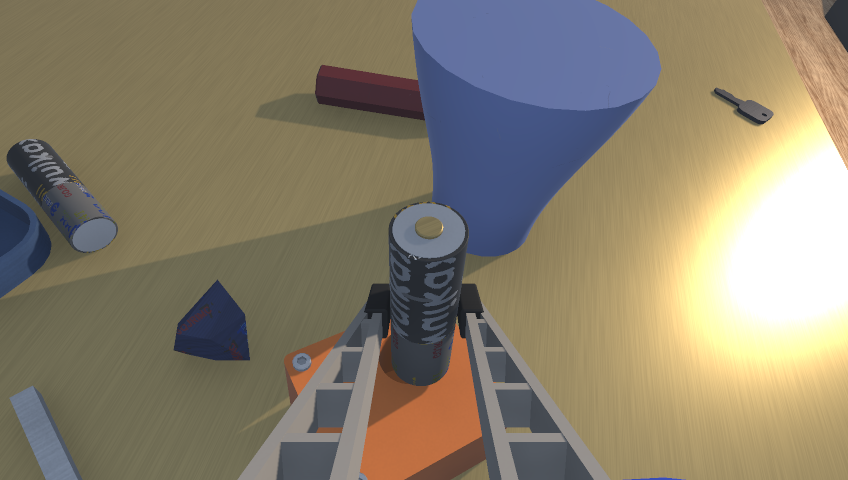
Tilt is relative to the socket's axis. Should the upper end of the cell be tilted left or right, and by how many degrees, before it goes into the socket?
Right, 5 degrees

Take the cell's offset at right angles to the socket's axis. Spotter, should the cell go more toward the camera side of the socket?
No

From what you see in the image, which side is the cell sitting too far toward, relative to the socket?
The right

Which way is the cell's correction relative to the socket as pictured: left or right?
Left
